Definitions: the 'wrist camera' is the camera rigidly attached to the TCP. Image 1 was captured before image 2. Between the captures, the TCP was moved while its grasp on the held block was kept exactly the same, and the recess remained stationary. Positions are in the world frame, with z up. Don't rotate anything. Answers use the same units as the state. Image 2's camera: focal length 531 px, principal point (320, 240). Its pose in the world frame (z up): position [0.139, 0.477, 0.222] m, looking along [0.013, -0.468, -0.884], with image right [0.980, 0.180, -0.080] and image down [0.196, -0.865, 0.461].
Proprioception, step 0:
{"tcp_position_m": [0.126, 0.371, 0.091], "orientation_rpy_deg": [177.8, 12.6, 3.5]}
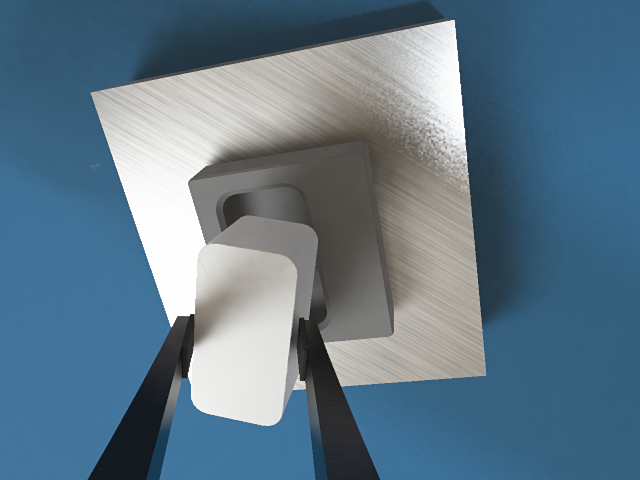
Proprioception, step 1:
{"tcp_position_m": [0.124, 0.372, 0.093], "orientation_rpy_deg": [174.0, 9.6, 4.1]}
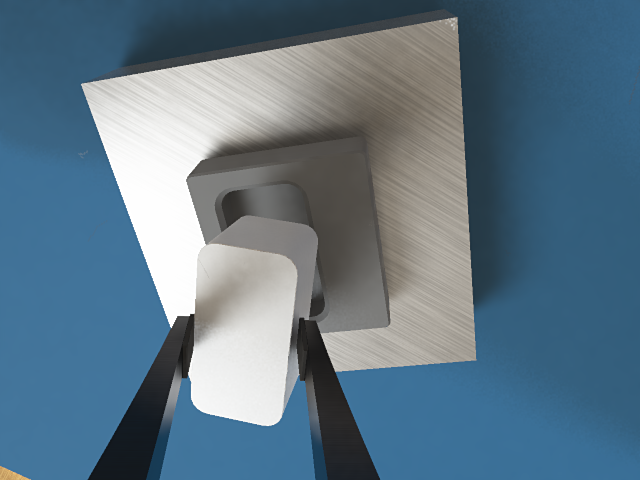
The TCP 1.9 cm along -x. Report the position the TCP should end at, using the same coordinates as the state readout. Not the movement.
[0.105, 0.372, 0.093]
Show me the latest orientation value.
[174.0, 9.6, 4.1]
